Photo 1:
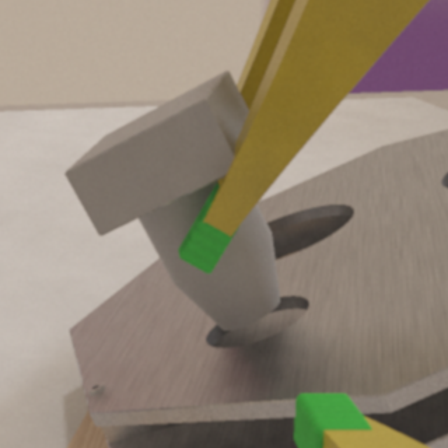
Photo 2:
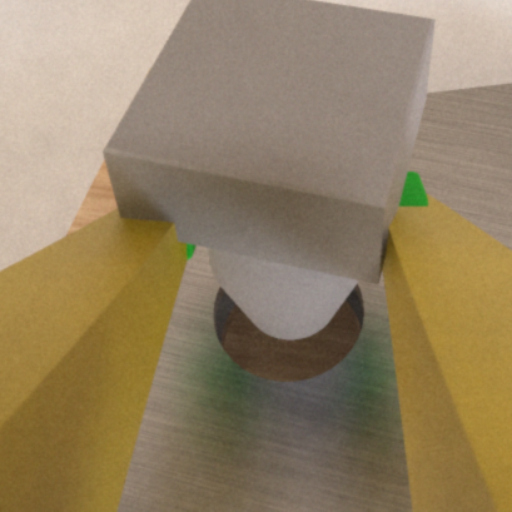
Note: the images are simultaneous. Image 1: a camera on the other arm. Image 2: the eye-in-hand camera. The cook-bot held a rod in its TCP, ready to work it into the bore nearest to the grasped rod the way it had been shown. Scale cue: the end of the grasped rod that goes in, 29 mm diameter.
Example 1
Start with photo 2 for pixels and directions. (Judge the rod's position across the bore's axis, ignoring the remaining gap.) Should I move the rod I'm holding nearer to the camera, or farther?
I should move it nearer.
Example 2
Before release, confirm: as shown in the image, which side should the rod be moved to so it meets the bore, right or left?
Left
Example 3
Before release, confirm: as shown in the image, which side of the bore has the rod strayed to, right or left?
Right
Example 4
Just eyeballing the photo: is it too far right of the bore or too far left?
It's too far right.
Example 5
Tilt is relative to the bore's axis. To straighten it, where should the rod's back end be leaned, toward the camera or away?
It should be leaned toward the camera.
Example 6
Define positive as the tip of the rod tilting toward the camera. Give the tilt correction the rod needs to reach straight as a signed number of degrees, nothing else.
-6
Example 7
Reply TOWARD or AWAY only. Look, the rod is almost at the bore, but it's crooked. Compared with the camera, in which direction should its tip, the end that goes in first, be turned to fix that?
AWAY
